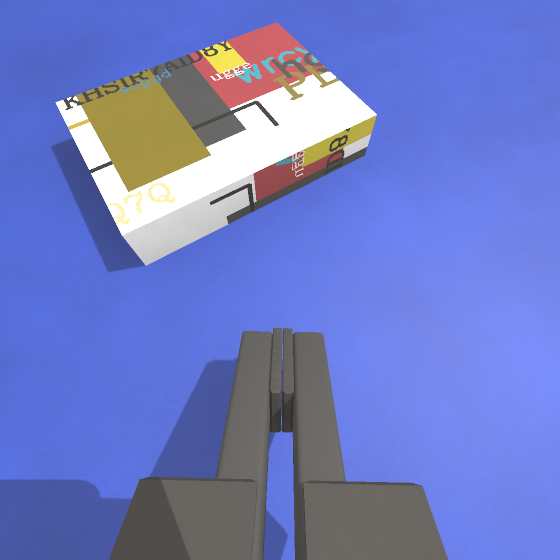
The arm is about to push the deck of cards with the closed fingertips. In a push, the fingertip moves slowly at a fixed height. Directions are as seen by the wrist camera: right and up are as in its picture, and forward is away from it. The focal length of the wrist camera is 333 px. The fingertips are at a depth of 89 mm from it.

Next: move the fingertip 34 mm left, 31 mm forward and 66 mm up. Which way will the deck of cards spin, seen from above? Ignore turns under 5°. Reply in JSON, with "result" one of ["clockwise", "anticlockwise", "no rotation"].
{"result": "clockwise"}

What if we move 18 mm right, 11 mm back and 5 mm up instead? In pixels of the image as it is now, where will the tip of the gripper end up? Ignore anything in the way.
(360, 336)

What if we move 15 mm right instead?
(338, 346)
